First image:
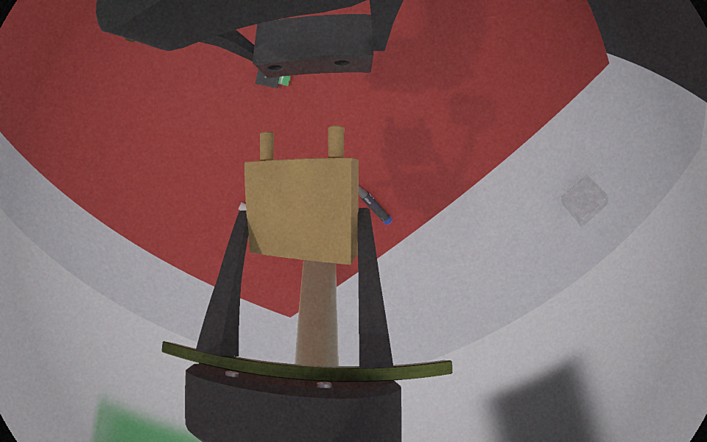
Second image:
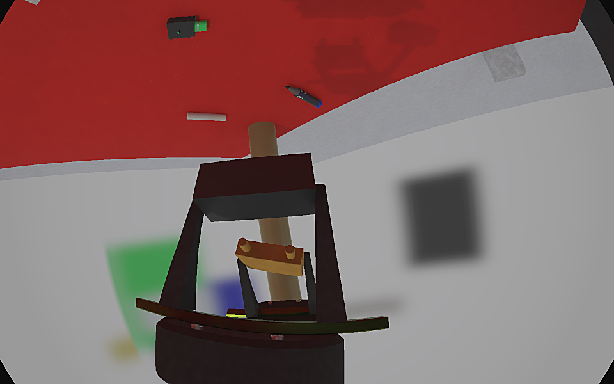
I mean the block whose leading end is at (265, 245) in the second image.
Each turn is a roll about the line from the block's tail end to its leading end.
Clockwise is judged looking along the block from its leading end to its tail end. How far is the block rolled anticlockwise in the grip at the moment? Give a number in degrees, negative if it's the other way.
-13
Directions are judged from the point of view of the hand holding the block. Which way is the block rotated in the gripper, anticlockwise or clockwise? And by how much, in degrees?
13° anticlockwise
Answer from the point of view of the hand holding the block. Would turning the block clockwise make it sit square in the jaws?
yes
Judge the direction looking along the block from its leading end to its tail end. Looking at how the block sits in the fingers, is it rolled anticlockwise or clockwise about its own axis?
clockwise
